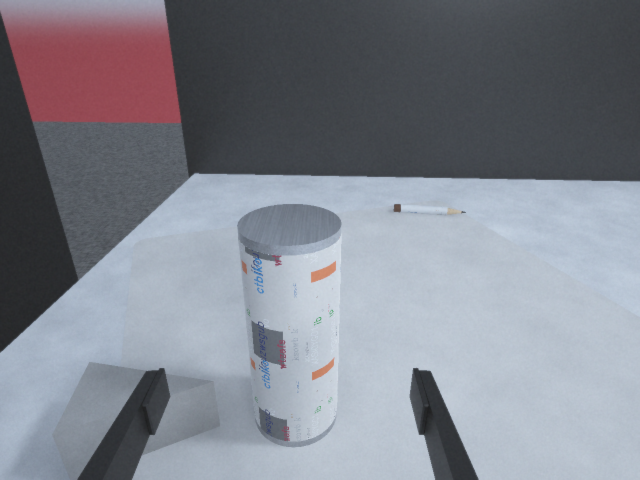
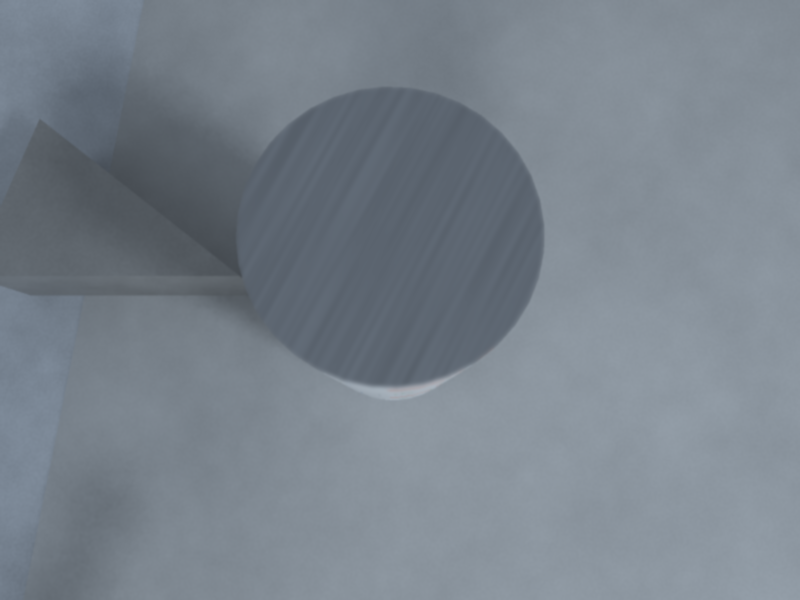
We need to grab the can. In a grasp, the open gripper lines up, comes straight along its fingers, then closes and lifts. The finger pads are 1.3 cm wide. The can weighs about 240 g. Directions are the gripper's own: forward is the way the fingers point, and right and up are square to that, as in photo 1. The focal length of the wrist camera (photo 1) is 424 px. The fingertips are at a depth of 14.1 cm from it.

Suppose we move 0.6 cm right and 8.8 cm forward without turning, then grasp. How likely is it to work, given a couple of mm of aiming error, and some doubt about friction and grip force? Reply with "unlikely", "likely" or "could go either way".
could go either way

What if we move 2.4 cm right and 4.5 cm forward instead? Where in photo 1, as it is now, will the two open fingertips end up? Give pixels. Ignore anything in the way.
(257, 304) and (446, 303)

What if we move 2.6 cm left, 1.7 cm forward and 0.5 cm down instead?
(115, 357) and (331, 357)

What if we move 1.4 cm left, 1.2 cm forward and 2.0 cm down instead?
(148, 398) and (361, 397)

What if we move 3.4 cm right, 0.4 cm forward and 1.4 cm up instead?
(270, 340) and (516, 340)

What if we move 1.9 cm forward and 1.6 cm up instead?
(177, 309) and (404, 309)

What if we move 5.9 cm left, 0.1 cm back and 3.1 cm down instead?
(16, 448) and (239, 448)
